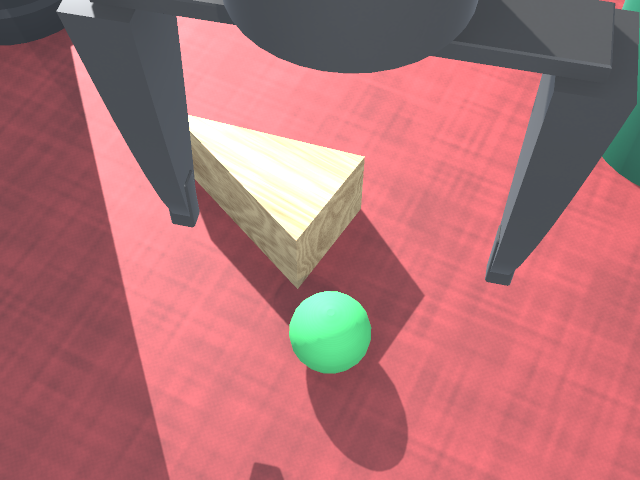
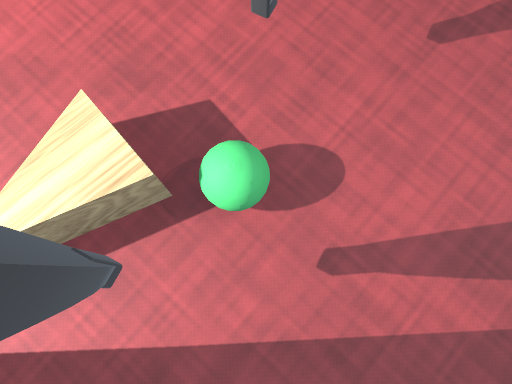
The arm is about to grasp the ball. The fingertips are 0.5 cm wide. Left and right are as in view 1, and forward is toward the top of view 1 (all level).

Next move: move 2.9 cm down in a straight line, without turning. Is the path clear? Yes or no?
Yes
